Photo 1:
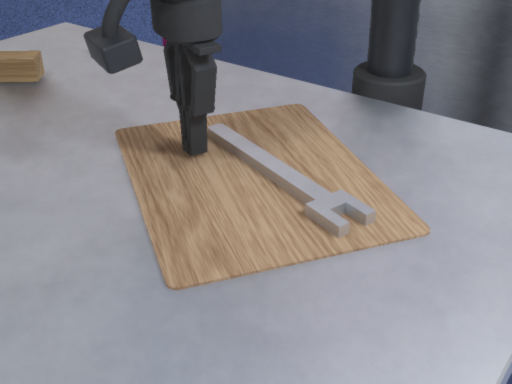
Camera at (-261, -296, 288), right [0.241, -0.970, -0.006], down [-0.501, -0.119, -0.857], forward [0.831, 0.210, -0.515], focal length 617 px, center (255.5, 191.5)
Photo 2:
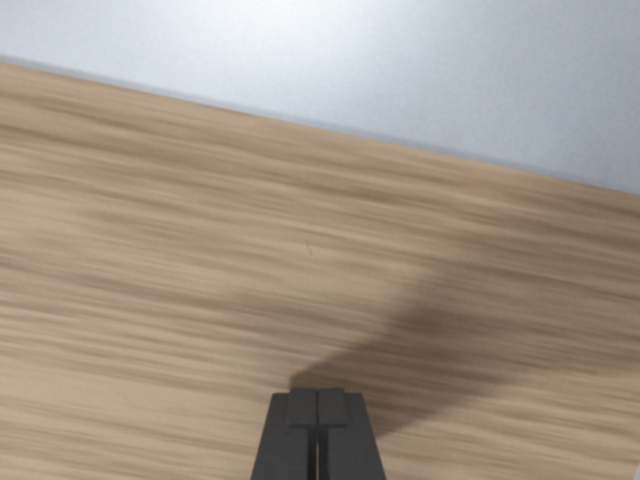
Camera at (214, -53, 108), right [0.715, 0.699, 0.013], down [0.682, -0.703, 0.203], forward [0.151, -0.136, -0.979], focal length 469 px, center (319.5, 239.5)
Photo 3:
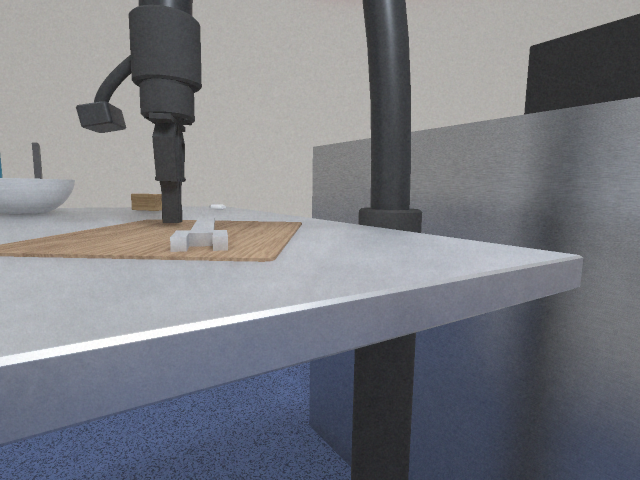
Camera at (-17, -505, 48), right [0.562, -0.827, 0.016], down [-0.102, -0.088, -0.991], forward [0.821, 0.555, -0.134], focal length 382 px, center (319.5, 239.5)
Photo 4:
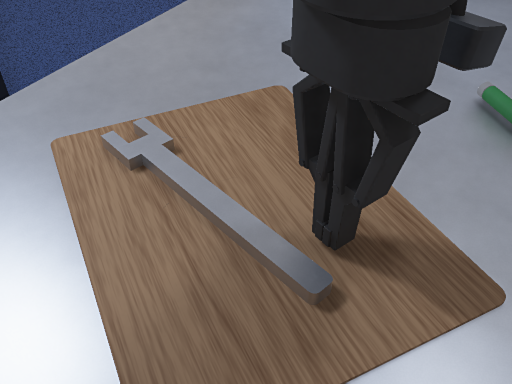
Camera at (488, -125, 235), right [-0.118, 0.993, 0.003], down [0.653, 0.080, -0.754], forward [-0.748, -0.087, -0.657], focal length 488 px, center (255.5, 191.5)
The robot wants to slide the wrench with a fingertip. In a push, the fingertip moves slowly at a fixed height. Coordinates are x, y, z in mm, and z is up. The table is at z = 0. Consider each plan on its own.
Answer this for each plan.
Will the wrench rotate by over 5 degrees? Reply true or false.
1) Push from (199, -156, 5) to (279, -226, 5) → true
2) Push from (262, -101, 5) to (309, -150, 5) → true
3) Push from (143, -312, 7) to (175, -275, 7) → false
